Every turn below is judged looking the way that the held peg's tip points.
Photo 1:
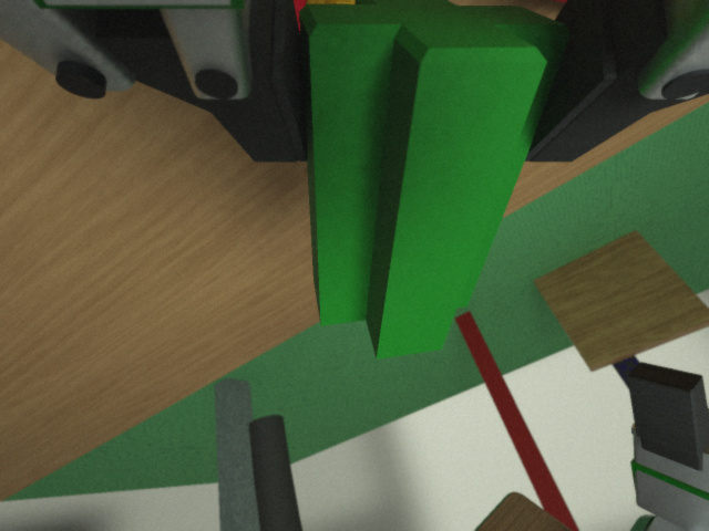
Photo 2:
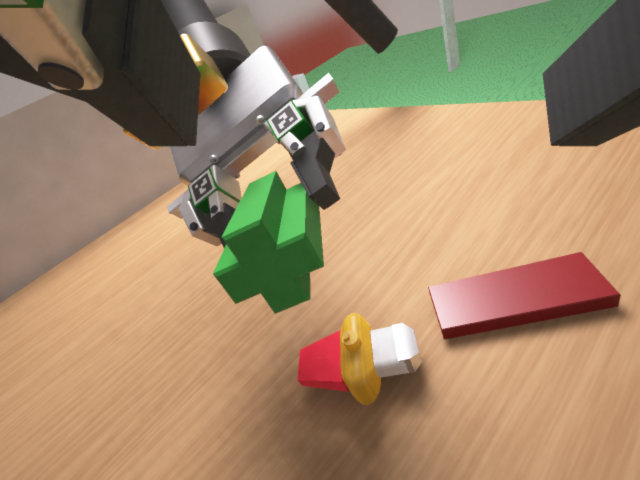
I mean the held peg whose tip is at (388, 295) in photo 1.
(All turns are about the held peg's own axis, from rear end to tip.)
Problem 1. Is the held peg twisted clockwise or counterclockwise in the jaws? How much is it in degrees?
Counterclockwise, 11°
